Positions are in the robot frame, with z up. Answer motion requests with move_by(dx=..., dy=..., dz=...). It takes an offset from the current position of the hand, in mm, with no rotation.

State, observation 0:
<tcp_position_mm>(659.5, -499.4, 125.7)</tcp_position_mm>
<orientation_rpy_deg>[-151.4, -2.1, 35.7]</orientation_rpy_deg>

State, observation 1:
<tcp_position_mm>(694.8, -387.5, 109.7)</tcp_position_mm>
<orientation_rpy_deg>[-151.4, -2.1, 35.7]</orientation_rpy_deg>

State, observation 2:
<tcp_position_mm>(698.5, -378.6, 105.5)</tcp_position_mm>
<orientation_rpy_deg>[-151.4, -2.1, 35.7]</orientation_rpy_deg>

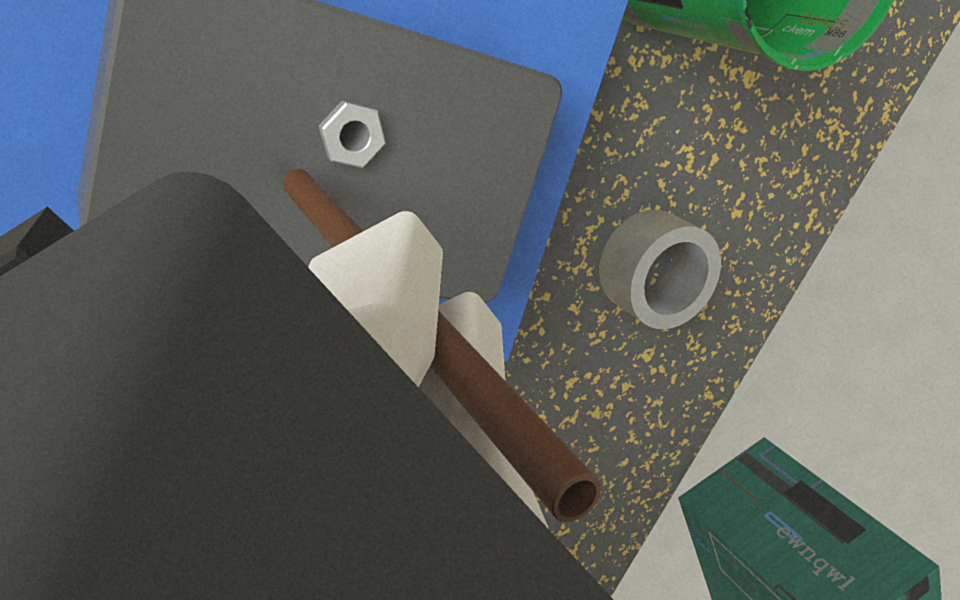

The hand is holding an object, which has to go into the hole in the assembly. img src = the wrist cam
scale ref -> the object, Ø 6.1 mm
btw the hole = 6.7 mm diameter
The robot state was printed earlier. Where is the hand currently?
(698.5, -378.6, 105.5)
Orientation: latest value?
[-151.4, -2.1, 35.7]
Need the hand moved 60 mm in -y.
move_by(dx=0.0, dy=-60.0, dz=0.0)
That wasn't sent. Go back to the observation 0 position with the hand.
move_by(dx=-39.0, dy=-120.8, dz=20.2)
